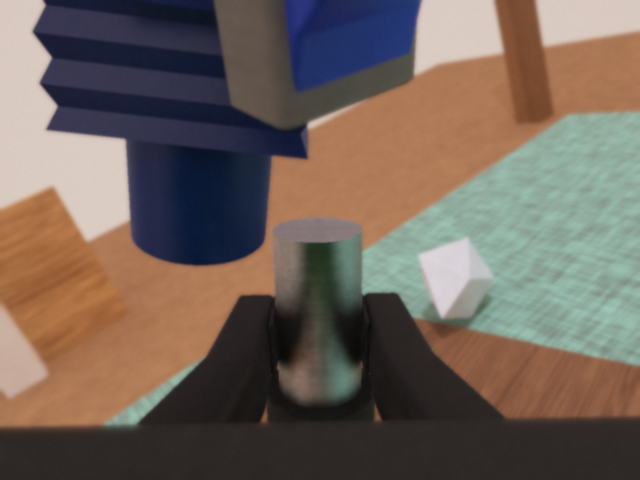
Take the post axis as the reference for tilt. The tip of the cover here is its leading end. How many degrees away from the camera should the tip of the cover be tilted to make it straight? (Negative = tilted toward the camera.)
-11°
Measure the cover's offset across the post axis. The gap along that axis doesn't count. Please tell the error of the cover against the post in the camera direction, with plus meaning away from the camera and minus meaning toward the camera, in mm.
-11 mm
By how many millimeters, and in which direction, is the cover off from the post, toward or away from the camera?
11 mm toward the camera
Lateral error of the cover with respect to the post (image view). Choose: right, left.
Left
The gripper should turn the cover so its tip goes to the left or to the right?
So the tip goes to the right.
